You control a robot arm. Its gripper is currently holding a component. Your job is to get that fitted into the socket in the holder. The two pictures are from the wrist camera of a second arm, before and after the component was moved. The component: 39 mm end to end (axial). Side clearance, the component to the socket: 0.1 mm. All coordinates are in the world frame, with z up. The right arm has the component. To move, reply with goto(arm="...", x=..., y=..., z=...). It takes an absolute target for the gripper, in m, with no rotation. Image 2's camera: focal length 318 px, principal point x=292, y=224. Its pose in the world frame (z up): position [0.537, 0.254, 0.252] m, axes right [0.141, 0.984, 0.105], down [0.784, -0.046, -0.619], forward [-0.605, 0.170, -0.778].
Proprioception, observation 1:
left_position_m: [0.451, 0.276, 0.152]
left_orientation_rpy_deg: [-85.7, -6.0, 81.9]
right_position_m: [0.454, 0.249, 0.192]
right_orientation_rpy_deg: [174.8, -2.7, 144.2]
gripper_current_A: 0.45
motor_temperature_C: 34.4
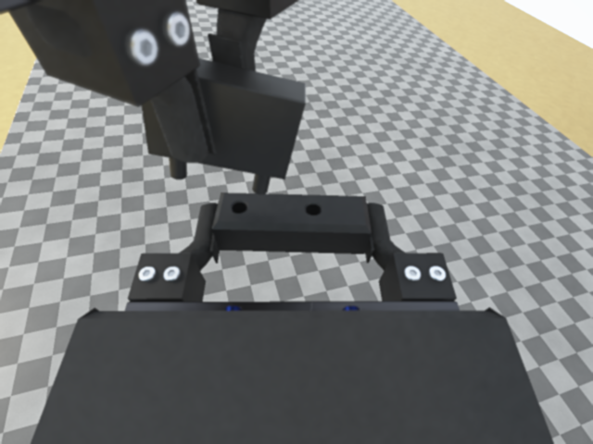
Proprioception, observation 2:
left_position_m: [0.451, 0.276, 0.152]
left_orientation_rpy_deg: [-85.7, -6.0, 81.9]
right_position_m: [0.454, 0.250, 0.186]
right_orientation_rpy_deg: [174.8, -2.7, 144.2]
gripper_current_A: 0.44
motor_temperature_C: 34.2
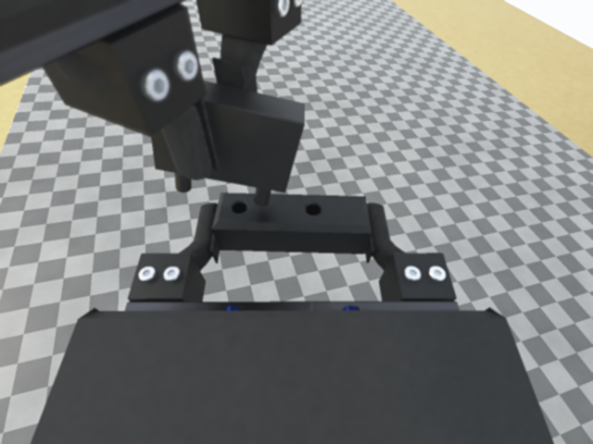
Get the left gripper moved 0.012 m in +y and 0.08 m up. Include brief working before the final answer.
Now at [0.451, 0.276, 0.152]
Move by [0.000, 0.012, 0.080]
x: 0.451 + 0.000 = 0.451
y: 0.276 + 0.012 = 0.288
z: 0.152 + 0.080 = 0.232
=> goto(arm="left", x=0.451, y=0.288, z=0.232)

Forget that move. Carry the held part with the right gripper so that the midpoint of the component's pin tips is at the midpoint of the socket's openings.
goto(arm="right", x=0.458, y=0.269, z=0.182)
